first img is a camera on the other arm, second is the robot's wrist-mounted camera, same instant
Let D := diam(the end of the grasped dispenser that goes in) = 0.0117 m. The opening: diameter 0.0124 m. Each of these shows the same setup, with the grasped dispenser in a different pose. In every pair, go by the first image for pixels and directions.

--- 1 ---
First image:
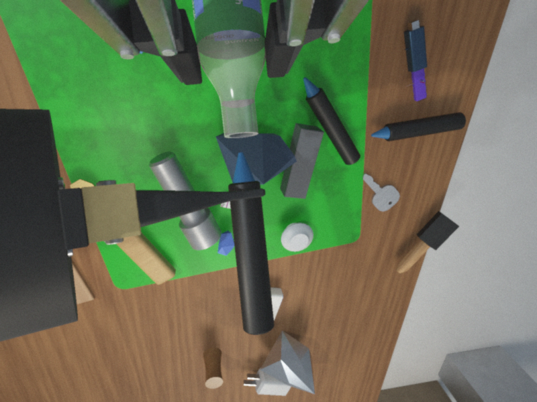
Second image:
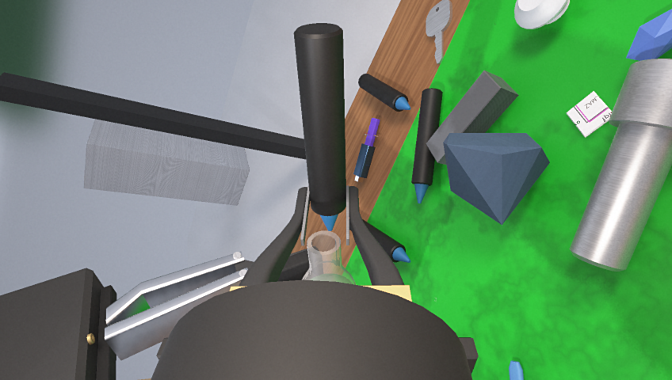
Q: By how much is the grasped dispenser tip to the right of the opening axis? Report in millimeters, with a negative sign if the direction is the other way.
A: -1.3
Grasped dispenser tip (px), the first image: (240, 152)
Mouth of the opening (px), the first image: (241, 135)
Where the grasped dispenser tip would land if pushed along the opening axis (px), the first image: (239, 136)
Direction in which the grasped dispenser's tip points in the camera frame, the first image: [-0.10, -0.99, -0.05]

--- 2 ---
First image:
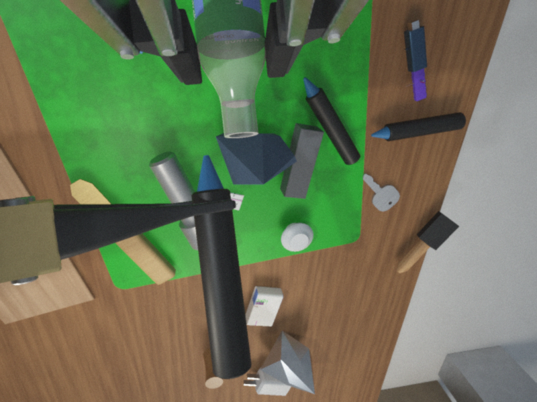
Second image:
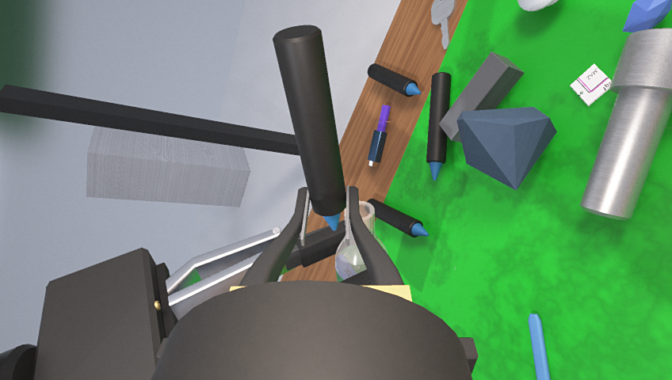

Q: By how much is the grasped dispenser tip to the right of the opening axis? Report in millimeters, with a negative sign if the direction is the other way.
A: -17.0
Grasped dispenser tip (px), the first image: (206, 155)
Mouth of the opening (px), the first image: (241, 135)
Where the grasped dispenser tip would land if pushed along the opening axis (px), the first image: (203, 130)
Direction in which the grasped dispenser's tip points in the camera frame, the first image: [-0.12, -0.99, 0.01]

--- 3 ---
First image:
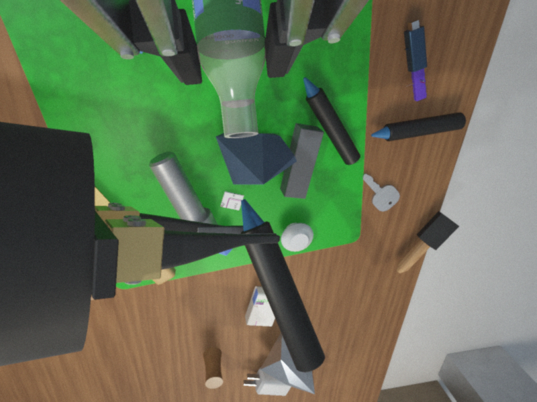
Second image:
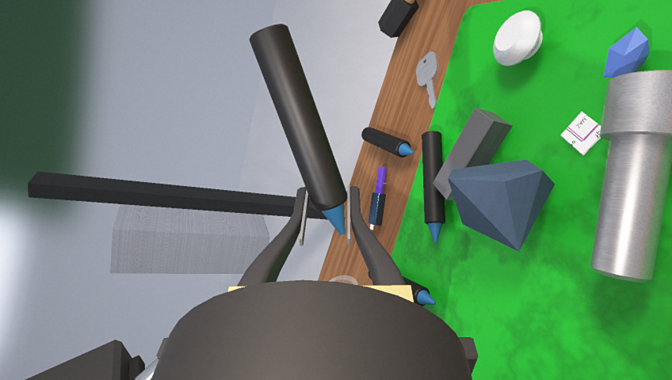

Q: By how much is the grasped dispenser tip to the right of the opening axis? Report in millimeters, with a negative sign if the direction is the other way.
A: -2.8
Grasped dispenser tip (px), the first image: (242, 199)
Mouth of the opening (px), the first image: (241, 135)
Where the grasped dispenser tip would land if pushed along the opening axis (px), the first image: (236, 137)
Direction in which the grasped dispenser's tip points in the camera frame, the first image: [-0.38, -0.92, 0.00]
